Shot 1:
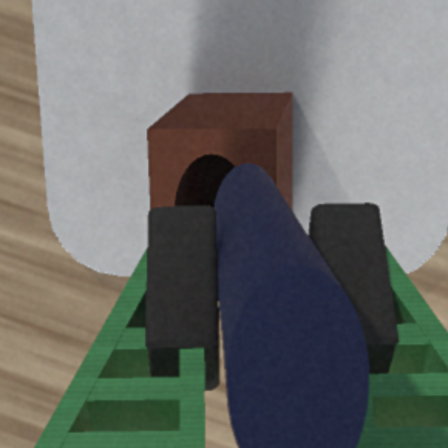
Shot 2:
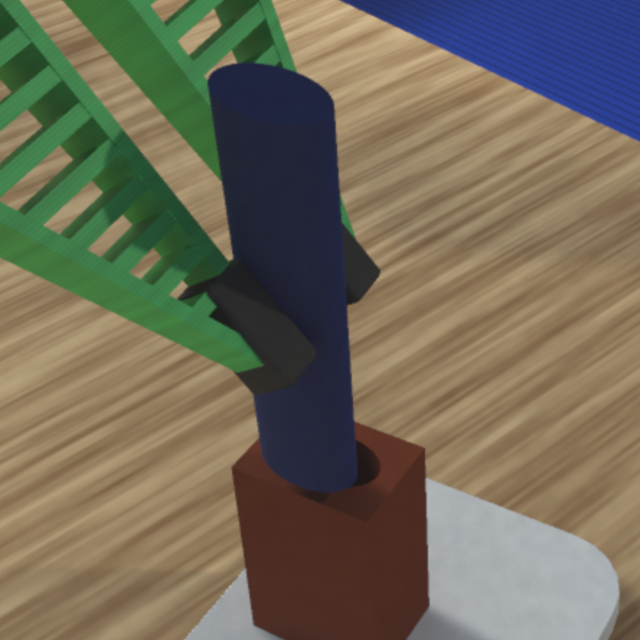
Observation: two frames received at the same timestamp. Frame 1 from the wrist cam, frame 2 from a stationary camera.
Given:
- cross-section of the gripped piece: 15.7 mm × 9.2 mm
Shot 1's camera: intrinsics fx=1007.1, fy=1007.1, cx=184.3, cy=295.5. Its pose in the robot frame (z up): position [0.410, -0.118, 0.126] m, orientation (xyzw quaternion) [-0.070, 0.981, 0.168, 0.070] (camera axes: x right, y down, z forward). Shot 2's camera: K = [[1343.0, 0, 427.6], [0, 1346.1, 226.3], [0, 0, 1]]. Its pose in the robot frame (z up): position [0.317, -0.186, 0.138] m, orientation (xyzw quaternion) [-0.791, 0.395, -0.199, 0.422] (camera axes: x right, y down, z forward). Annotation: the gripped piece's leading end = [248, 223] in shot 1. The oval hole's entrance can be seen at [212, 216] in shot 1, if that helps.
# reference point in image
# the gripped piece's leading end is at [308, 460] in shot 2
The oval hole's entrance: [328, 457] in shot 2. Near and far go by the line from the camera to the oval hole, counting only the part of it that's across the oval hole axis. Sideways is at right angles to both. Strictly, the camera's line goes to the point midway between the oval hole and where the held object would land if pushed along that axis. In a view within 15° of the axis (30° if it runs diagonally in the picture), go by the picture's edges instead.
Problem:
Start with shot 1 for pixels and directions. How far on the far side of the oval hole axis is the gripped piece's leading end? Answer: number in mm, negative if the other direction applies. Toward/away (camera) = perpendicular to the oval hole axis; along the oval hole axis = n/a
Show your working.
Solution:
Shot 1: leading end at [248, 223], oval hole at [212, 216]
Shot 2: leading end at [308, 460], oval hole at [328, 457]
Let g be the gap along the axis, d the offset away from shot 1's camera, and s the offset to the right in shot 1
s ≈ 4.6 mm
In shot 1 it looks -1.4 mm out along the axis: 0.28 g + 0.96 d - 0.06 s = -1.4
In shot 2 it looks -0.2 mm out along the axis: 0.72 g + 0.61 d - 0.33 s = -0.2
Solving: g = 3.7 mm, d = -2.3 mm
=> -2.3

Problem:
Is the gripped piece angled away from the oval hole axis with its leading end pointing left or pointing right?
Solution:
left

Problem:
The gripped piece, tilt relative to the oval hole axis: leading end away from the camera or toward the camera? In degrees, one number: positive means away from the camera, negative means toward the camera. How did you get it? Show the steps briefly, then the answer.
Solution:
Leading end at [248, 223]
50 mm back along its center line: [276, 314]
If it were straight, that would be at [188, 373]
The difference has a component of 86.7 px toward the camera
At about 11.08 px/mm, that's 86.7 / 11.08 = 7.8 mm
Its back end leans asin(7.8 / 50) = 9° that way, so its leading end points away from the camera
=> 9
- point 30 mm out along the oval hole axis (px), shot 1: [175, 285]
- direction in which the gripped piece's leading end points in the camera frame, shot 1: [0.02, -0.22, 0.98]
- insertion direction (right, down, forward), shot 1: [0.16, -0.32, 0.93]
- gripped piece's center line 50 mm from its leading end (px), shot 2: [283, 215]
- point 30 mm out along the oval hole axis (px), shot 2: [315, 299]
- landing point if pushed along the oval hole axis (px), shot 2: [310, 479]
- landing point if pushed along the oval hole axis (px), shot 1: [251, 216]
